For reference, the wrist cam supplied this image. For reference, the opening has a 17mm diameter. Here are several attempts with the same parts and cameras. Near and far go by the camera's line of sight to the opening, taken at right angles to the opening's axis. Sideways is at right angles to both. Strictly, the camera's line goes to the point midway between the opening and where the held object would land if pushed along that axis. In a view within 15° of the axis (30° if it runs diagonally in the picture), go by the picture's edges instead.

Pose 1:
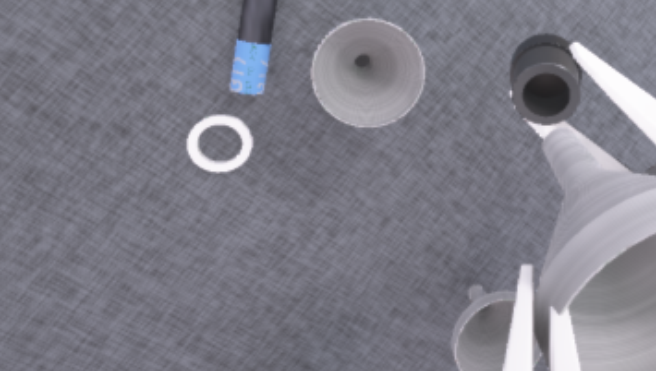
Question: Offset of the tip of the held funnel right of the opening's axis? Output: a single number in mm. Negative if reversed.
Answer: 3.3
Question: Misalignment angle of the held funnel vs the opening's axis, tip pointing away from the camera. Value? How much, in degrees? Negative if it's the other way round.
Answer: -9
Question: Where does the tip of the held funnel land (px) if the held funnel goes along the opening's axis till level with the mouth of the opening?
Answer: [556, 105]

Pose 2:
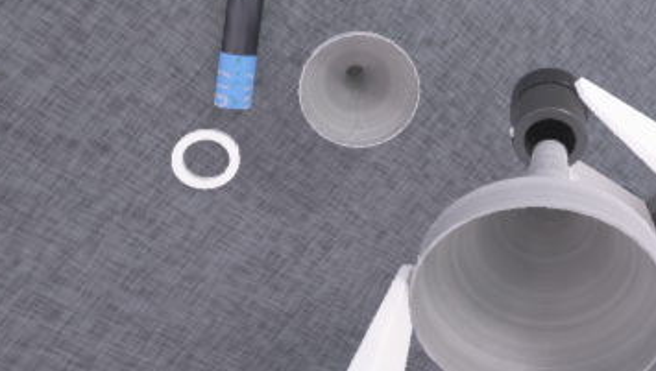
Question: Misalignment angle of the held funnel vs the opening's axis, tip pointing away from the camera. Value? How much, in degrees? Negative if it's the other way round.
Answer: 2
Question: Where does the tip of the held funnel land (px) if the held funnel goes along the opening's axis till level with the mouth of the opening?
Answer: [549, 154]

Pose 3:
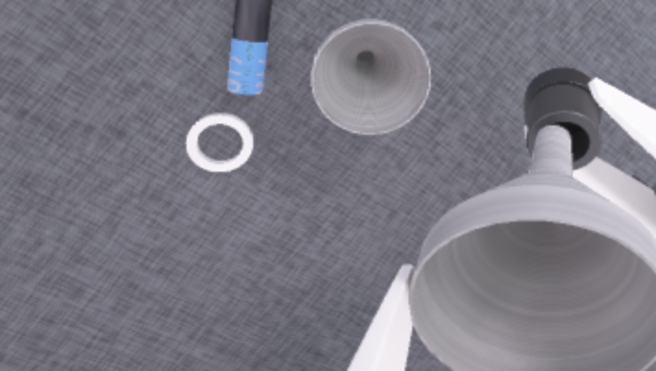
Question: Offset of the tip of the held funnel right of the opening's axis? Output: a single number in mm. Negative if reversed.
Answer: -3.4
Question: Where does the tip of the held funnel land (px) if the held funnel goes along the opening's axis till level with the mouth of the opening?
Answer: [553, 135]

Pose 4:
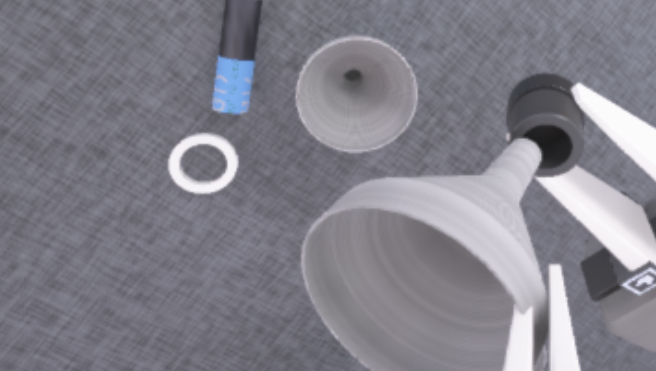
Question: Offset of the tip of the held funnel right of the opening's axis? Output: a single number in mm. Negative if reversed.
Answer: -6.6
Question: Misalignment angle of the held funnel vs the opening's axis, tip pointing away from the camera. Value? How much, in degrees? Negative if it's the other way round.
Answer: -1
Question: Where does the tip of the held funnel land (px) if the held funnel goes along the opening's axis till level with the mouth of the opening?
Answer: [525, 148]

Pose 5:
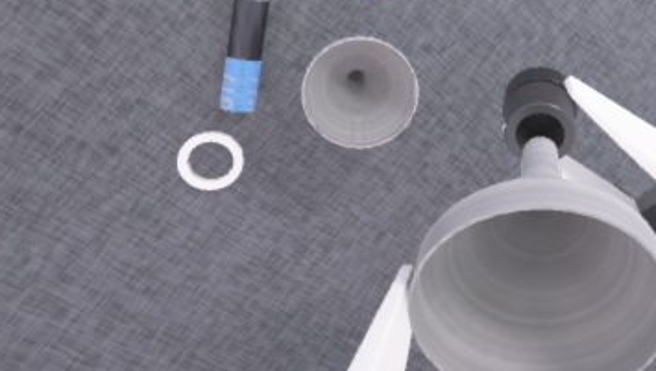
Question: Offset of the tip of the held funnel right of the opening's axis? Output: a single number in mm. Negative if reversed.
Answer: 0.0
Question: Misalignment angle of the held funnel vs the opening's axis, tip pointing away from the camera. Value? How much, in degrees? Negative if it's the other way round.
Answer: 0
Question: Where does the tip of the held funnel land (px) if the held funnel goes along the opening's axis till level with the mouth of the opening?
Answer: [540, 134]

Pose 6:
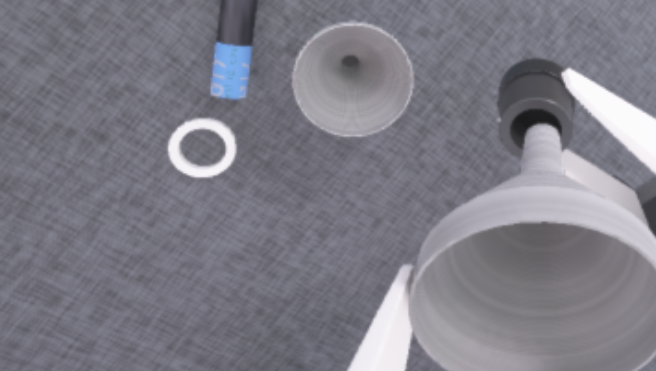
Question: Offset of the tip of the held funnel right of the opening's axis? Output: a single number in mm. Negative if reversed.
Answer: 2.1
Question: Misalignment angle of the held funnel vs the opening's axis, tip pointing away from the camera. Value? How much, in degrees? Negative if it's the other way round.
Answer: -3
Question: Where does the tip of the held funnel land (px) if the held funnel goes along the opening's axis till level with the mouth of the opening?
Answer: [542, 131]

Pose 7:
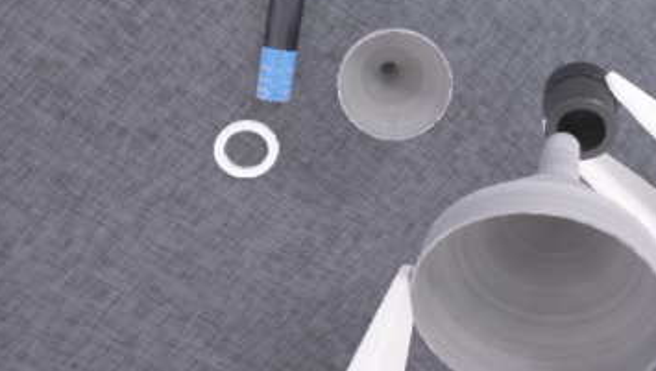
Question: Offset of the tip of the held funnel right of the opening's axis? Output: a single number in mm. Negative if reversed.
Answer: -6.4
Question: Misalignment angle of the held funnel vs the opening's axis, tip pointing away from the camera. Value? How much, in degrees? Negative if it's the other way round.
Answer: -1
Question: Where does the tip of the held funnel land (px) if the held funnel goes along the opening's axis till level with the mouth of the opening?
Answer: [562, 130]

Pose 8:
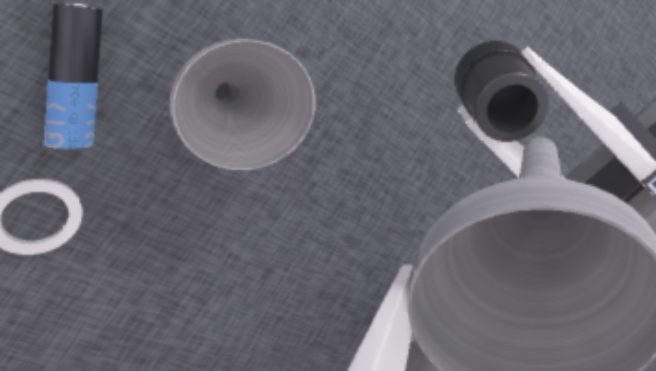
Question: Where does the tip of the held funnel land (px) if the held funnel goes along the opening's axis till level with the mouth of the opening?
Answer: [535, 145]
